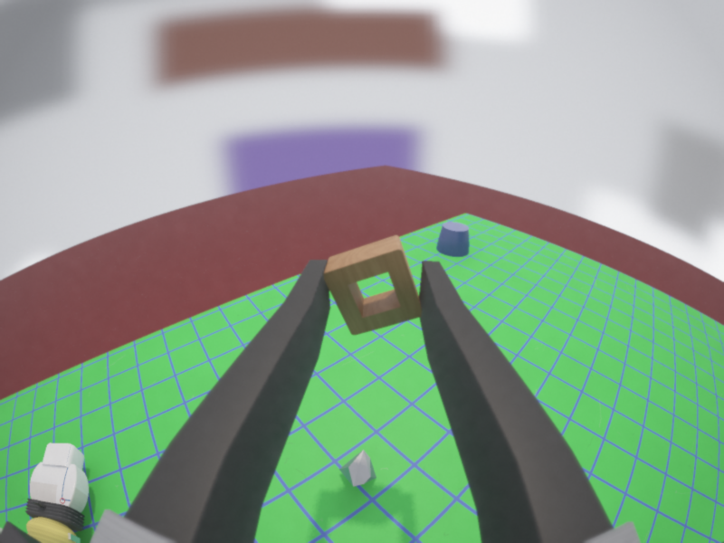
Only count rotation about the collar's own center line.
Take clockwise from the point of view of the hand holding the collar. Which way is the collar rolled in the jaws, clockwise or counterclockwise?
Counterclockwise

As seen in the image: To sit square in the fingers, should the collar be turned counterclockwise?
No

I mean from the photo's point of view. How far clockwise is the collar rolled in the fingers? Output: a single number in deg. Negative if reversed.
-20

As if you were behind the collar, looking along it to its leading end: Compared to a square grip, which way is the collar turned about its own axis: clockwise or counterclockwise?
Counterclockwise
